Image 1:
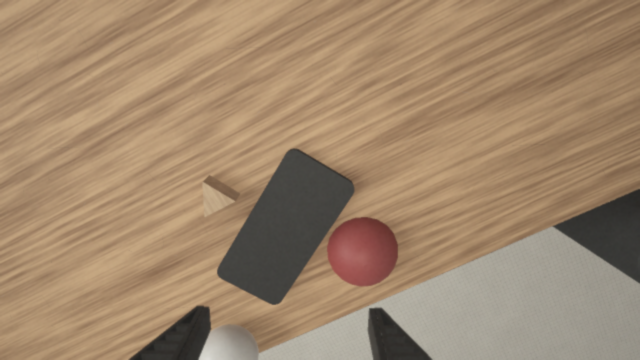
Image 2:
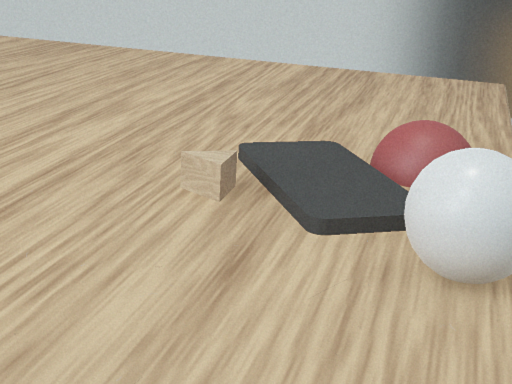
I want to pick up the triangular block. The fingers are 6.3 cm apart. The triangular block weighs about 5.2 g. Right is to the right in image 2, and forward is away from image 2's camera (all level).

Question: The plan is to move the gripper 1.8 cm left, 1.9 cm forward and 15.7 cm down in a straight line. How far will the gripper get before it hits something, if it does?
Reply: All the way
